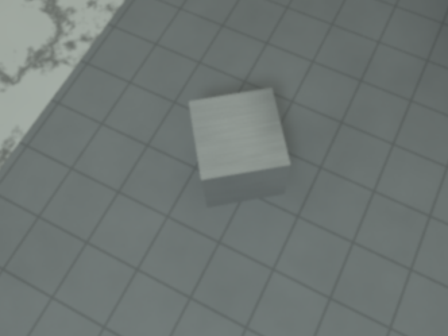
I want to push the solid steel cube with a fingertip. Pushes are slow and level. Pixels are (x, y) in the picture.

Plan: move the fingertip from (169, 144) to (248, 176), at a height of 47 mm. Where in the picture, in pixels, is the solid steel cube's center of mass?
(238, 149)

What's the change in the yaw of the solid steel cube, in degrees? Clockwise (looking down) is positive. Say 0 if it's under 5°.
-45
